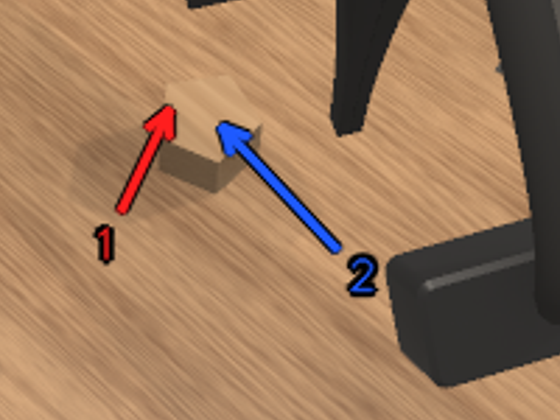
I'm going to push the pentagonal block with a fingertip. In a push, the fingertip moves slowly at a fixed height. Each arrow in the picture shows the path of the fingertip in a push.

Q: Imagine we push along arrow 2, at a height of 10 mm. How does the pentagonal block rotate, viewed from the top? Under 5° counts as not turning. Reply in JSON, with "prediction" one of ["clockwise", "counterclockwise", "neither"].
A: {"prediction": "counterclockwise"}
